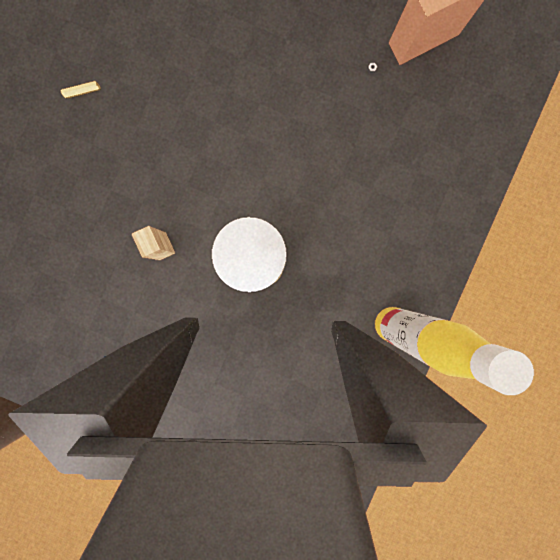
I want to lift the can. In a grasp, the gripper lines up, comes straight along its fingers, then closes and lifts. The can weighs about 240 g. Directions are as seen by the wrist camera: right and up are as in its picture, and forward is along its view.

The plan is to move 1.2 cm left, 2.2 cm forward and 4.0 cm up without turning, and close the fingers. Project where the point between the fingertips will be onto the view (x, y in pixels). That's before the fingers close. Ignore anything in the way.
(253, 269)

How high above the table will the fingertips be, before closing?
11.4 cm

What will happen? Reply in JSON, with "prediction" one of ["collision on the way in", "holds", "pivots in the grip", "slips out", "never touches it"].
{"prediction": "holds"}
